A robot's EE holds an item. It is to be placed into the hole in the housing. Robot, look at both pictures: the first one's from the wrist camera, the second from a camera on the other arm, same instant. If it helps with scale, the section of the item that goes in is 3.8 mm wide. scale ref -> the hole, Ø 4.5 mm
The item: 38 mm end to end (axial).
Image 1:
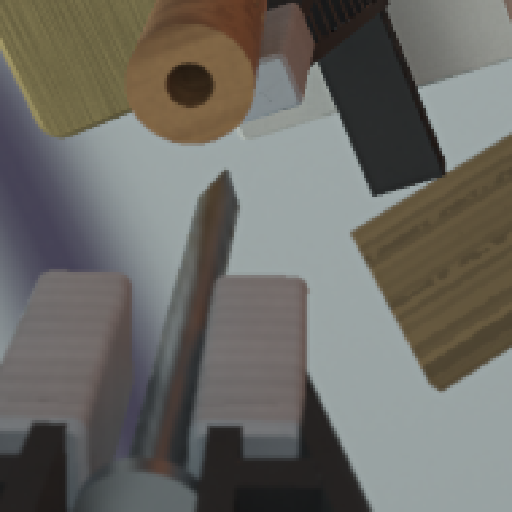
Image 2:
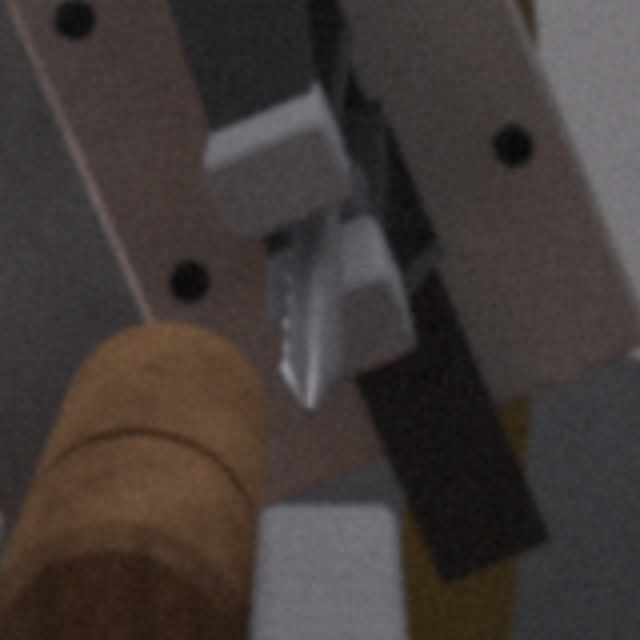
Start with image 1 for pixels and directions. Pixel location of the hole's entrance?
x=189, y=85
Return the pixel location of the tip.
x=226, y=171
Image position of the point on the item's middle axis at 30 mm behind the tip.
x=167, y=421
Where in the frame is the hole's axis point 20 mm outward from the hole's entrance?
x=157, y=200
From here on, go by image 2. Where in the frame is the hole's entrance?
x=166, y=421
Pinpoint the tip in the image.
x=310, y=412
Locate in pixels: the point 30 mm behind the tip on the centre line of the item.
x=318, y=232
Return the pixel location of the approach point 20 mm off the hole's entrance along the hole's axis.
x=194, y=299
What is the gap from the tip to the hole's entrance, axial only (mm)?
2.0 mm
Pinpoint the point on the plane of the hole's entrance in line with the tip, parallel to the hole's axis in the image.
x=309, y=427
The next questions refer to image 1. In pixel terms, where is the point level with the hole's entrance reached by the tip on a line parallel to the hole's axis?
x=228, y=160
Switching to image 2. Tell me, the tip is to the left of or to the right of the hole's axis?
Right
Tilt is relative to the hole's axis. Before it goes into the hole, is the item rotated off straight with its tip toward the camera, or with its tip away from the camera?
It's rotated with its tip away from the camera.
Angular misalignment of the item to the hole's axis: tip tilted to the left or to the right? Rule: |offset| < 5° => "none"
none
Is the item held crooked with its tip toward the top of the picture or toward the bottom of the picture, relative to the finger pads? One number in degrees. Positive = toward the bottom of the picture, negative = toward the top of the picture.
2.3
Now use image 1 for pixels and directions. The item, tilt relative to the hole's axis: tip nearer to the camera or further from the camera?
Nearer
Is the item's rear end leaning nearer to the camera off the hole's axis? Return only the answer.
No
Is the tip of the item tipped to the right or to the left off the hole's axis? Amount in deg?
Right, 1.8°
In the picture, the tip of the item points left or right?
right
